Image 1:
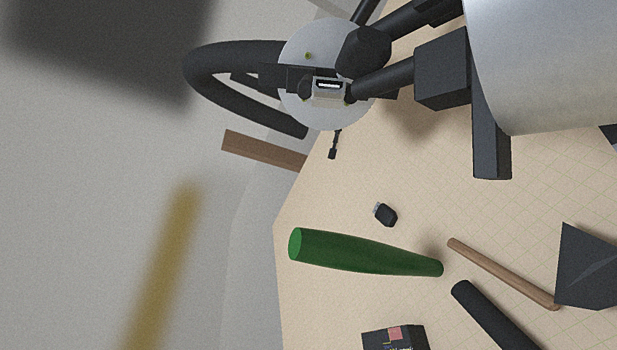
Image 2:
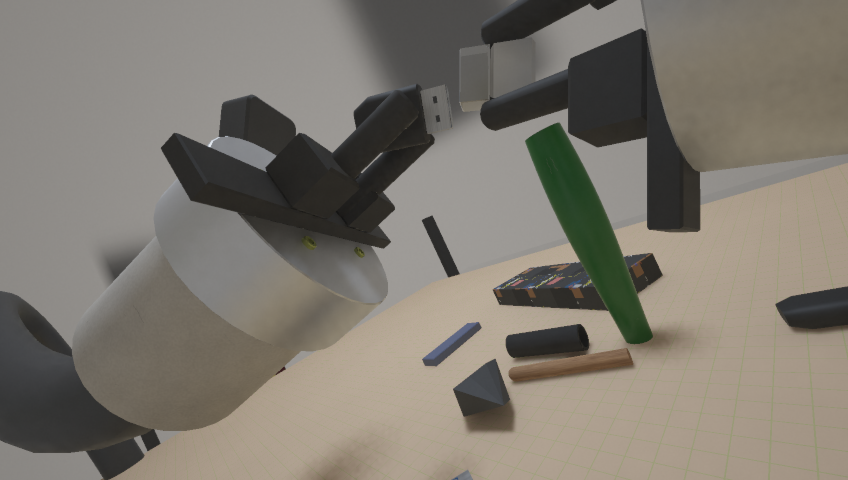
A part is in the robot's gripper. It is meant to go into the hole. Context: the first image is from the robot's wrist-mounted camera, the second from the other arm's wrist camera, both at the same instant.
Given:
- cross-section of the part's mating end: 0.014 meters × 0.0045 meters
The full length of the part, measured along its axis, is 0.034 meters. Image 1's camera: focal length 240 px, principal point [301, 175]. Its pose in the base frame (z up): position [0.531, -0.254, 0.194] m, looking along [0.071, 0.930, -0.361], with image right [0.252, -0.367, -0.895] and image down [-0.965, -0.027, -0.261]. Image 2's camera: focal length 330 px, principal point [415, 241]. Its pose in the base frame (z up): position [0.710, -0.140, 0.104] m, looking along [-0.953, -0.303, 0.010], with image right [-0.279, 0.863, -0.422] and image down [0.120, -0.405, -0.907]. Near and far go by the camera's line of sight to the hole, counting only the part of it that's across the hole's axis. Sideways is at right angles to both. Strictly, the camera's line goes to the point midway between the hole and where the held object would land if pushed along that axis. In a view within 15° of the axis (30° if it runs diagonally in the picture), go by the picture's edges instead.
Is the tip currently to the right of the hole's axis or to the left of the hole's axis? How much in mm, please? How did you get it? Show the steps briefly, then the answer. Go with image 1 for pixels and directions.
Tip at [349, 78], hole at [329, 84]
Gap along the axis ≈ 3.3 mm
Pushed straight in, it lands at [348, 81]
Its miss has a component of 17.6 px to the right
Scale that way ≈ 1.88 px/mm
Offset = 17.6 / 1.88 = 9.4 mm
Answer: Right, 9.4 mm

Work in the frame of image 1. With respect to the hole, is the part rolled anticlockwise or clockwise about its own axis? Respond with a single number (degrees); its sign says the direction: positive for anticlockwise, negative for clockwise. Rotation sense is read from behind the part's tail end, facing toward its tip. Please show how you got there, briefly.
Across its tip, its midline runs from [336, 73] to [361, 83]
Matched to the hole, that would run from [335, 76] to [362, 80]
So it's rolled about 12° clockwise
Answer: -12

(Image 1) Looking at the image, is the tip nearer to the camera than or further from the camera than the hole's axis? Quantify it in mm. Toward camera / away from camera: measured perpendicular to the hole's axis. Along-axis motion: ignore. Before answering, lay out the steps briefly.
Image 1: tip at [349, 78], hole at [329, 84]
Image 2: tip at [450, 107], hole at [461, 81]
Let g be the gap along the axis, d the offset away from image 1's camera, and s the offset to the right in image 1
s ≈ 9.3 mm
In image 1 it looks 4.3 mm out along the axis: 0.43 g + 0.9 d - 0.07 s = 4.3
In image 2 it looks 4.2 mm out along the axis: 0.99 g + 0.13 d + 0.04 s = 4.2
Solving: g = 3.4 mm, d = 3.9 mm
Answer: Further, 3.9 mm

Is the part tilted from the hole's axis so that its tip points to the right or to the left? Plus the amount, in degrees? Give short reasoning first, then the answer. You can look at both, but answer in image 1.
Tip at [349, 78]
30 mm back along its center line: [370, 44]
If it were straight, that would be at [361, 41]
The difference has a component of 9.7 px to the right
At about 2.55 px/mm, that's 9.7 / 2.55 = 3.8 mm
Its tail end leans asin(3.8 / 30) = 7° that way, so its tip points to the left
Answer: Left, 7°
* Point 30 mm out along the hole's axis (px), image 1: [334, 50]
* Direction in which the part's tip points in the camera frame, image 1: [-0.09, 0.05, 0.99]
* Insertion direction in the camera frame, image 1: [0.04, 0.08, 1.00]
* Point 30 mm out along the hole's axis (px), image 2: [380, 91]
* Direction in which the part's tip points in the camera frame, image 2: [0.95, -0.12, -0.29]
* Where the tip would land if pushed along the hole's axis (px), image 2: [459, 106]
